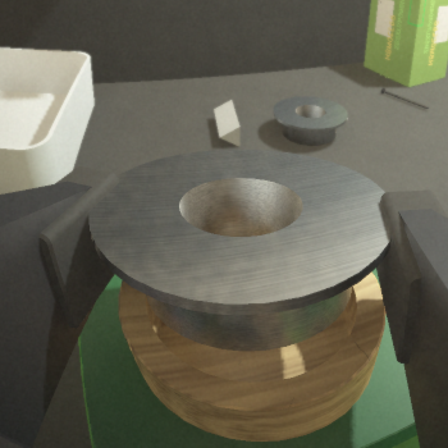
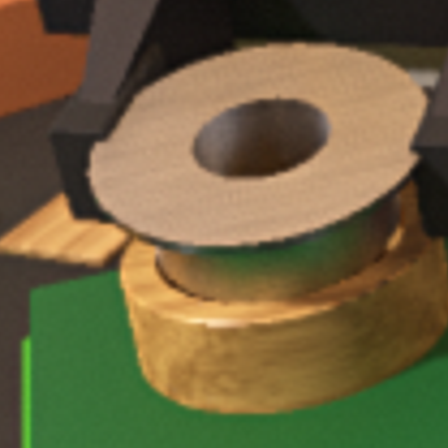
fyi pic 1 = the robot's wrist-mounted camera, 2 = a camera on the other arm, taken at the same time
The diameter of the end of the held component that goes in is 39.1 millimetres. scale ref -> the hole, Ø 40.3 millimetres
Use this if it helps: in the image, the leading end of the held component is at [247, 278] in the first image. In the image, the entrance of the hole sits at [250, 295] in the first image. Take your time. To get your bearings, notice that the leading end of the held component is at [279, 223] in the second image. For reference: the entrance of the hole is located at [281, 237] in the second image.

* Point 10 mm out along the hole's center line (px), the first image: [248, 261]
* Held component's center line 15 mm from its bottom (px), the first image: [241, 213]
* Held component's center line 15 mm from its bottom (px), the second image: [263, 148]
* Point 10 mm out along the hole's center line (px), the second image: [271, 182]
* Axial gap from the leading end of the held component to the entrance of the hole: 3 mm
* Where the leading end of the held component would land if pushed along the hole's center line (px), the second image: [282, 241]
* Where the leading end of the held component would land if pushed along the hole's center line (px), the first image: [248, 289]

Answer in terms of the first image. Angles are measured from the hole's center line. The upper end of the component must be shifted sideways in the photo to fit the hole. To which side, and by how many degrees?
Right, 2°

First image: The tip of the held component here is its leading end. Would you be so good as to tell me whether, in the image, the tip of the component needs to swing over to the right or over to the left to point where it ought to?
It needs to swing 2° over to the left.

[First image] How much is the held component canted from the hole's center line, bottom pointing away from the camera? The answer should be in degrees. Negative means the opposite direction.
-10

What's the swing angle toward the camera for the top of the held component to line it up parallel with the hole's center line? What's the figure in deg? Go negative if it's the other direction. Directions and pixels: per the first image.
+10

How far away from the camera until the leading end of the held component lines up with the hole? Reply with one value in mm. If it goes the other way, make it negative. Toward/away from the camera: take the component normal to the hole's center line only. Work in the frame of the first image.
-2

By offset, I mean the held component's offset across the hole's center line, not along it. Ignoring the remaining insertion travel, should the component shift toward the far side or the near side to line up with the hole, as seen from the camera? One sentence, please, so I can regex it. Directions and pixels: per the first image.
It should shift toward the near side.
